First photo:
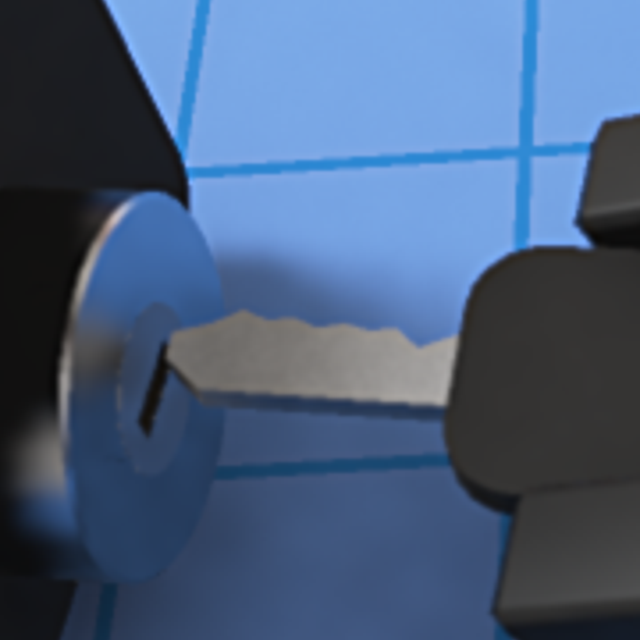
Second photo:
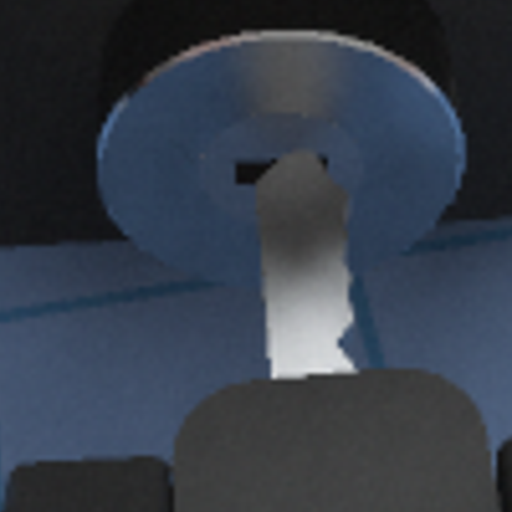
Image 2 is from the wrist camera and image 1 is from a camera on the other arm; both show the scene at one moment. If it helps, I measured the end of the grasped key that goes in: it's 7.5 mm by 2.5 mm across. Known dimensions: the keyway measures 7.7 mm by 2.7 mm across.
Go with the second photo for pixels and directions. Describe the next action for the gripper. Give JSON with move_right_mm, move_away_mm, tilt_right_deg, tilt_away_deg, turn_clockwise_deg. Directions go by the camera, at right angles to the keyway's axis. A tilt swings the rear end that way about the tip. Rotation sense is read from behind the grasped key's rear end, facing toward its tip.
{"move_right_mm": -1.5, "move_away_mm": 2.9, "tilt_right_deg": -2, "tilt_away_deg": -4, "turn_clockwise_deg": 0}
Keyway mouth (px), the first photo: x=155, y=388
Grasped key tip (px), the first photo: x=173, y=353
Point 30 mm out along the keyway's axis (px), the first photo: x=532, y=411
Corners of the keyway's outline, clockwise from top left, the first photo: x=163, y=337, x=174, y=357, x=148, y=440, x=136, y=421
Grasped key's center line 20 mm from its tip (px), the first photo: x=431, y=370
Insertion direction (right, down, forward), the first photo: [-0.99, -0.06, 0.11]
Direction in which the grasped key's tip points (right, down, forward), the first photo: [-1.00, -0.06, 0.03]
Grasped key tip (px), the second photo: x=299, y=161
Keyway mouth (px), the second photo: x=281, y=170
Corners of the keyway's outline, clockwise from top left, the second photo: x=234, y=161, x=327, y=156, x=328, y=179, x=235, y=184
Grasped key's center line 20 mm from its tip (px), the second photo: x=321, y=364
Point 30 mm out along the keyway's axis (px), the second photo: x=298, y=468
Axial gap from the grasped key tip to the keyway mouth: 2.0 mm
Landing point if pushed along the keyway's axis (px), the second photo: x=298, y=144
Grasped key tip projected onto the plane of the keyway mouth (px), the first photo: x=148, y=352
